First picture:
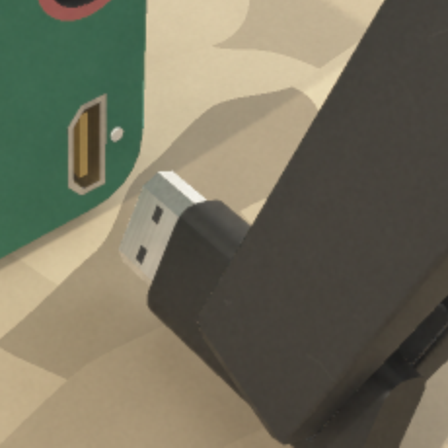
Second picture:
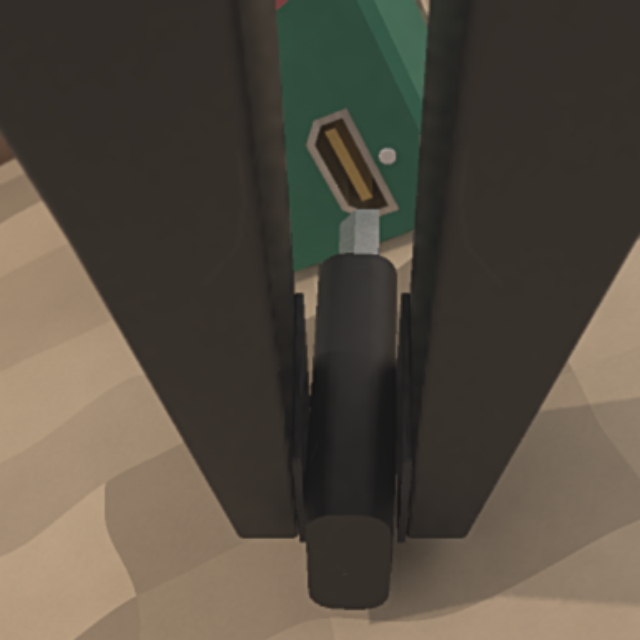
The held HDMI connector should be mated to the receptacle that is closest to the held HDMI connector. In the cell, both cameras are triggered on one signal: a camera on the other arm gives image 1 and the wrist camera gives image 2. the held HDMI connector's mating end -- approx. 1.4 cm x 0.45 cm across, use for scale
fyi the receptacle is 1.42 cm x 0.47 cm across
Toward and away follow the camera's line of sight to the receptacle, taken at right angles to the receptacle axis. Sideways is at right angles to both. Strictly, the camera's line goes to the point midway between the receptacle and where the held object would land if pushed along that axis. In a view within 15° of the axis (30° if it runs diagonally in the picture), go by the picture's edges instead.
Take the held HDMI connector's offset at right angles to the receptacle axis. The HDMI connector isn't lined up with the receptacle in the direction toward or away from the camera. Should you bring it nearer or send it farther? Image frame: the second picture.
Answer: Nearer

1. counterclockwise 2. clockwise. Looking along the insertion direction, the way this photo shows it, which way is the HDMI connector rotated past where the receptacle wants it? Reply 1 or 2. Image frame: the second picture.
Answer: 2

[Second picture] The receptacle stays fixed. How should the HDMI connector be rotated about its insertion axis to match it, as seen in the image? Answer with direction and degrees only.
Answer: counterclockwise 24 degrees

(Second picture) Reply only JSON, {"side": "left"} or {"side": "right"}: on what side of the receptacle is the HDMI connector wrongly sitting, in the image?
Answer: {"side": "right"}
